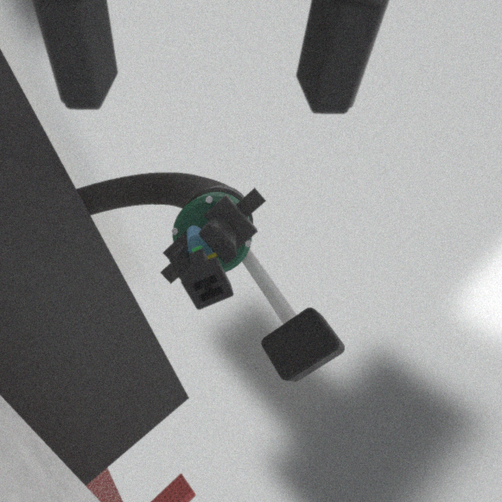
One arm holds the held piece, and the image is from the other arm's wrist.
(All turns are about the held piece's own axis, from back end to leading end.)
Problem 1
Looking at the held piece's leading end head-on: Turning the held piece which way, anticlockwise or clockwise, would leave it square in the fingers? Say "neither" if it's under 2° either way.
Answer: Anticlockwise
